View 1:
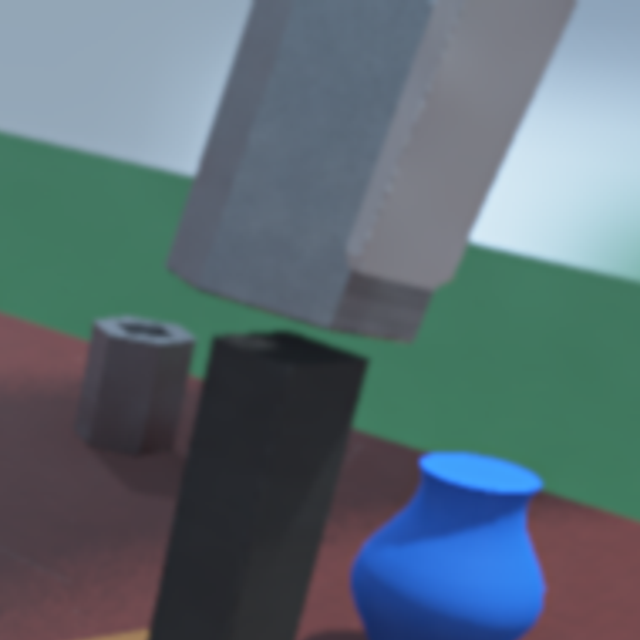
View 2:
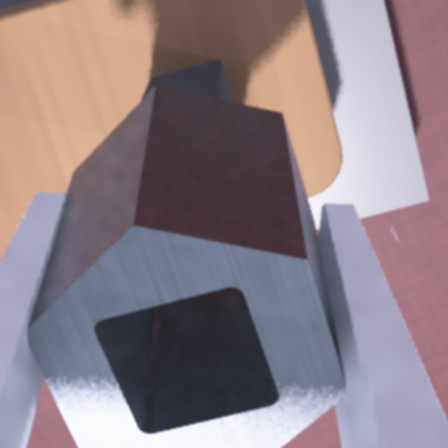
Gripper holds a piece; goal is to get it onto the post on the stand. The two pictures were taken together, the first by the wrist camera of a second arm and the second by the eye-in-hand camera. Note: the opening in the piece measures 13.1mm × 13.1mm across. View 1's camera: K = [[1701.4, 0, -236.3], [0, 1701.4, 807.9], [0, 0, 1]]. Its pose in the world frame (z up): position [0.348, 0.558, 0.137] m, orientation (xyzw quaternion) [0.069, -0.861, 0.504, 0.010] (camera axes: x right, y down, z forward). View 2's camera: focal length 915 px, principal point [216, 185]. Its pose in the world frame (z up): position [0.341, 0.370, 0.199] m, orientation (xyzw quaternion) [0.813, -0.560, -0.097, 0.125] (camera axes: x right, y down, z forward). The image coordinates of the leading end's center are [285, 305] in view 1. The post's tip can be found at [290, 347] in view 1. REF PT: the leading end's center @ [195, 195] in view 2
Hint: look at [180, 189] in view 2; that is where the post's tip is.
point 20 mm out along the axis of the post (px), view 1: [336, 157]
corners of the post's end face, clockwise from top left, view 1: [208, 335], [289, 329], [374, 359], [291, 366]
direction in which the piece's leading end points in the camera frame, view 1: [-0.23, 0.87, 0.43]
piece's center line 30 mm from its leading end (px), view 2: [189, 356]
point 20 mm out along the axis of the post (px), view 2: [169, 252]
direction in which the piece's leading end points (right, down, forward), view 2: [0.00, -0.46, 0.89]
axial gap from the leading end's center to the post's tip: 4 mm
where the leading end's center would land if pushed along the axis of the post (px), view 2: [196, 184]
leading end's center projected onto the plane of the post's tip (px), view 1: [276, 342]
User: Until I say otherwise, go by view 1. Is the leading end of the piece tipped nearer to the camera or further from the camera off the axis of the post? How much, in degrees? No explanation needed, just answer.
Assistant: nearer, 6°
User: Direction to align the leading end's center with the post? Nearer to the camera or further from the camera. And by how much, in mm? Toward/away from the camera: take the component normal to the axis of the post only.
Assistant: nearer, 1 mm
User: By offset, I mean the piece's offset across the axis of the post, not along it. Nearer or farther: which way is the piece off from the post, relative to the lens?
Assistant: Farther
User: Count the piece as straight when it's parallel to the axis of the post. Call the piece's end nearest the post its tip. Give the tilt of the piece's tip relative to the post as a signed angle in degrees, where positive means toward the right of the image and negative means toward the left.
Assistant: -7°
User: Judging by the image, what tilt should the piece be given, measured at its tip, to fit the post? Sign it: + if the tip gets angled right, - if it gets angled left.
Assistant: 7°
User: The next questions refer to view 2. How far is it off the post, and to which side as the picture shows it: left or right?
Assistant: 2 mm to the right
